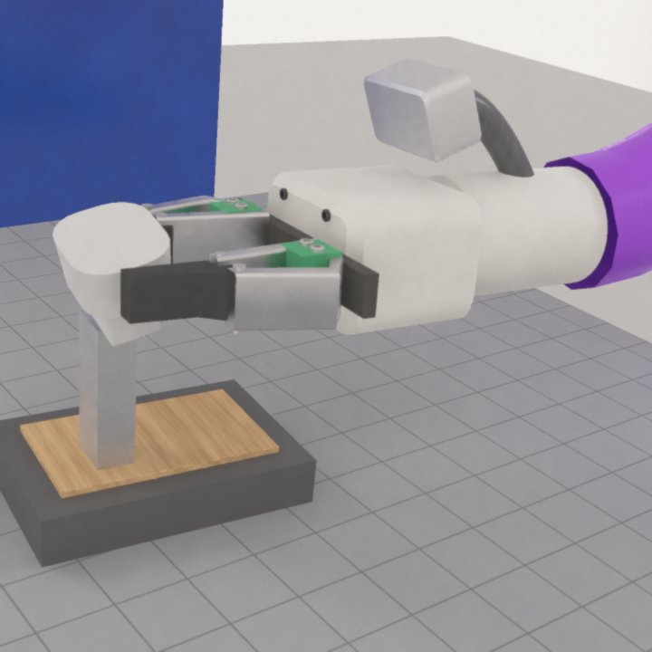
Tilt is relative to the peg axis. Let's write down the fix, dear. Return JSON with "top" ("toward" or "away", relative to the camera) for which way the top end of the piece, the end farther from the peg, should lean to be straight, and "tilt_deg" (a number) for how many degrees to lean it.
{"top": "away", "tilt_deg": 14}

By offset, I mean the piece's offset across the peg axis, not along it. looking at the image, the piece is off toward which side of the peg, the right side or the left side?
the right side

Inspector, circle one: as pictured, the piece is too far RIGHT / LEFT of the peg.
Right

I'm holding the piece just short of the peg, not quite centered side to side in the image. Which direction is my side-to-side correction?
Leftward.

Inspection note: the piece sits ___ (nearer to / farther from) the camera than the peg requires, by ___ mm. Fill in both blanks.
Nearer to, 11.4 mm

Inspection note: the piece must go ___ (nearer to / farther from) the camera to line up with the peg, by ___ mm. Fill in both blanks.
Farther from, 11.4 mm

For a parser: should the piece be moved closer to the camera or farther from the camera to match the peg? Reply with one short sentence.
It should be moved farther from the camera.

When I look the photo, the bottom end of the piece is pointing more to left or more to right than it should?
right

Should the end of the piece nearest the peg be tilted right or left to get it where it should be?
left
